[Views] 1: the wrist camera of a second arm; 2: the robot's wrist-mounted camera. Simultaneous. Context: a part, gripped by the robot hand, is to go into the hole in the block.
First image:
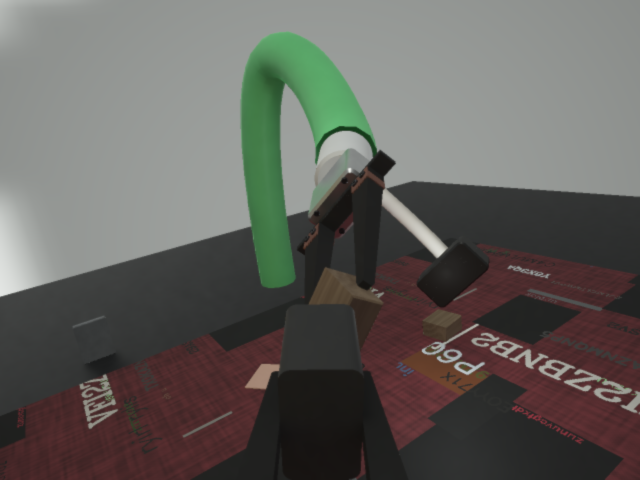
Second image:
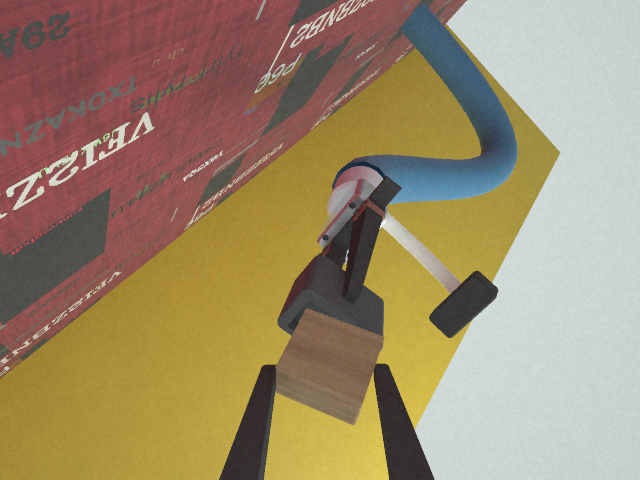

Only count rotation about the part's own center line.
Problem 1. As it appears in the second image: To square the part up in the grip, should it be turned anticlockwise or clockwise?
Anticlockwise
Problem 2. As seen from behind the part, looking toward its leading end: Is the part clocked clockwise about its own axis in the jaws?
Yes
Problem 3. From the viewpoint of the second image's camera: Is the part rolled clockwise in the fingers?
Yes
